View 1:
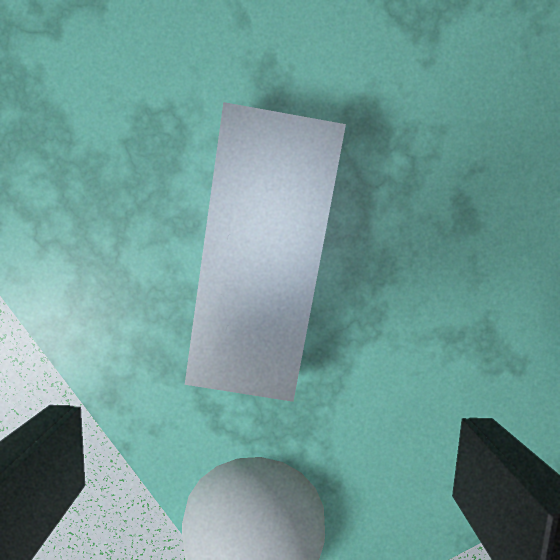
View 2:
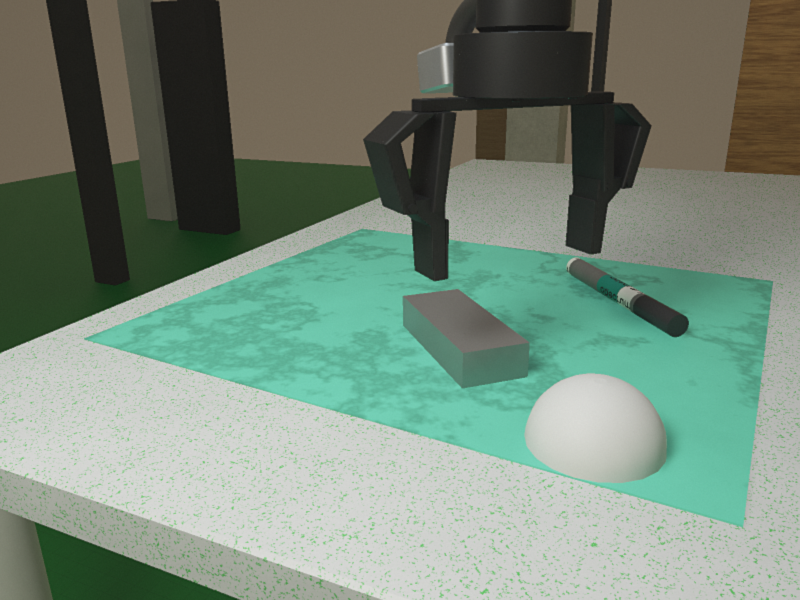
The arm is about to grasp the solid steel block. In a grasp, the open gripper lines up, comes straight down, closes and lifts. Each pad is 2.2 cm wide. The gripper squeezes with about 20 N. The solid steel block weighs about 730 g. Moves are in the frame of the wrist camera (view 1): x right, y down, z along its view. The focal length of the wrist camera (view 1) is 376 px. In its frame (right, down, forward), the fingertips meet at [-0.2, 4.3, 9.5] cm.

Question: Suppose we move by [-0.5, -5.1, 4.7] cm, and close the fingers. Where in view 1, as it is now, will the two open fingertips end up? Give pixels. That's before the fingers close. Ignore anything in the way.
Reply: [136, 254] and [385, 263]

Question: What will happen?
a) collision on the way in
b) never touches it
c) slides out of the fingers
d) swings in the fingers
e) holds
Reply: e

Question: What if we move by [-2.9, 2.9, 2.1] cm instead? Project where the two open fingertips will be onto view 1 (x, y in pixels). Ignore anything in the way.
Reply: [26, 509] and [331, 517]

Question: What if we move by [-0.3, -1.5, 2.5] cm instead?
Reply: [115, 362] and [408, 372]

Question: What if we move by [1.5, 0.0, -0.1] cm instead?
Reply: [142, 447] and [516, 458]

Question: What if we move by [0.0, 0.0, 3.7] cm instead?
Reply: [139, 399] and [406, 407]

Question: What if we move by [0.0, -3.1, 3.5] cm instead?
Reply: [136, 310] and [408, 319]

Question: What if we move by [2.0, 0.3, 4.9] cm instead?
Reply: [204, 397] and [449, 405]

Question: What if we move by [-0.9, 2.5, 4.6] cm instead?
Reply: [124, 459] and [375, 467]

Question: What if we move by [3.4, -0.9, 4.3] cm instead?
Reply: [237, 369] and [493, 377]
